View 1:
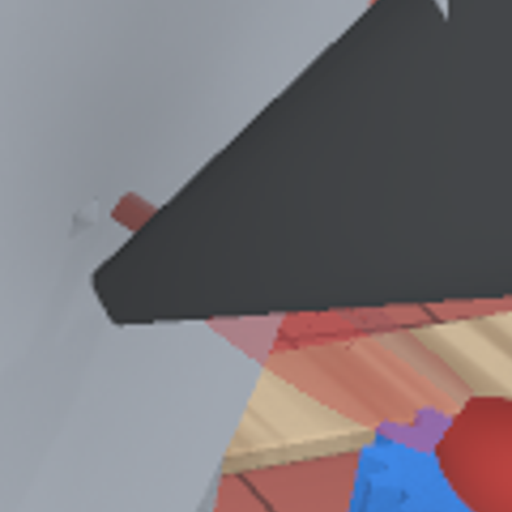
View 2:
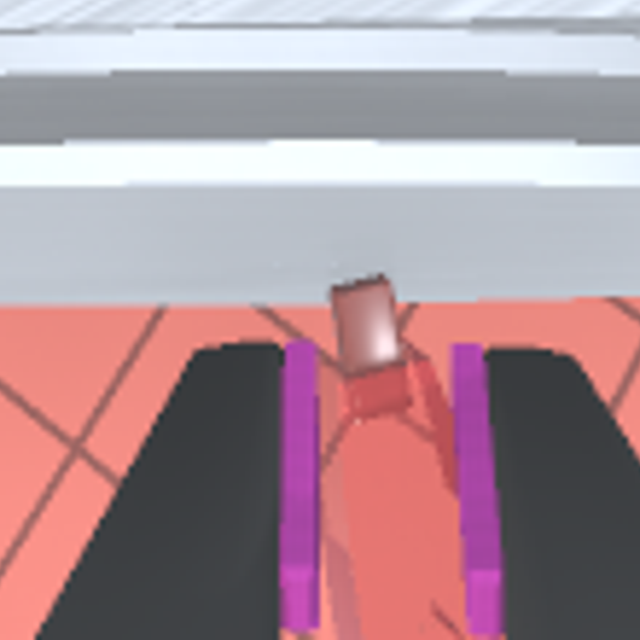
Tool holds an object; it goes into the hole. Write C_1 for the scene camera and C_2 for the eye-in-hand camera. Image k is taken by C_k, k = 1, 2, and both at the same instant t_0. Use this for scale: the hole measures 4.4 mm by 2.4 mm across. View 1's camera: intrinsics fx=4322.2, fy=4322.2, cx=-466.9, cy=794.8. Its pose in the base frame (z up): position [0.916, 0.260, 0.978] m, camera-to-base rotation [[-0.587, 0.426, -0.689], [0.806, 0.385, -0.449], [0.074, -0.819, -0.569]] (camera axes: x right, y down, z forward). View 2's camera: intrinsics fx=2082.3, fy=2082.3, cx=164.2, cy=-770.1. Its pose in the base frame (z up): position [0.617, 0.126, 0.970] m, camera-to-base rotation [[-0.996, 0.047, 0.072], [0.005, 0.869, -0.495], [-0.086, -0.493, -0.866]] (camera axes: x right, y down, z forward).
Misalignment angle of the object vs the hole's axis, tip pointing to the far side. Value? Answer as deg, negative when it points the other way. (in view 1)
-16.0
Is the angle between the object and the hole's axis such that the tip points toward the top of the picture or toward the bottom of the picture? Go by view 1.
Up
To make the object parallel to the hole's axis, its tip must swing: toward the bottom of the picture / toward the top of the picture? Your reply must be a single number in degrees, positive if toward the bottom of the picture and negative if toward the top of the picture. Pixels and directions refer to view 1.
12.8
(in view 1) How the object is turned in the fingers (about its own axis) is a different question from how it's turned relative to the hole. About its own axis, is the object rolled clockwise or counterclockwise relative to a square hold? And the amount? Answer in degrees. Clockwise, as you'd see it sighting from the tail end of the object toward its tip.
Clockwise, 18.3°
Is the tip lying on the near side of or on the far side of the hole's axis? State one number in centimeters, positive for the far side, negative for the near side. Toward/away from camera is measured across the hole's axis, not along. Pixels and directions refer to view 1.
0.28
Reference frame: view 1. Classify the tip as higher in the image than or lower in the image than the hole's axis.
Higher
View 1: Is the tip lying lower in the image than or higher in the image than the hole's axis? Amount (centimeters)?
Higher, 0.22 cm
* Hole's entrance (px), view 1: (84, 218)
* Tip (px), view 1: (120, 203)
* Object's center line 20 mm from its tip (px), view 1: (320, 336)
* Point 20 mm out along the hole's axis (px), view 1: (297, 298)
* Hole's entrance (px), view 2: (305, 262)
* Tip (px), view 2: (359, 284)
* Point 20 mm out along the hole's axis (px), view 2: (318, 627)
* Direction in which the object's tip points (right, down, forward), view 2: [-0.16, -0.97, 0.19]
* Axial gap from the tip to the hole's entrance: 0.13 cm
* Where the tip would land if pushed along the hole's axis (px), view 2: (358, 261)
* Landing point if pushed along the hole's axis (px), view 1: (106, 198)
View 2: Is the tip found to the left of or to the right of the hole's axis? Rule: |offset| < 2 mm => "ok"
Right
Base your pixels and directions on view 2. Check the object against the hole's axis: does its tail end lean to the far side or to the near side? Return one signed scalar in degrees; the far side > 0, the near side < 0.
18.9
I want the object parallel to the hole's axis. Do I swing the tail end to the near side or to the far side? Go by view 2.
Near side
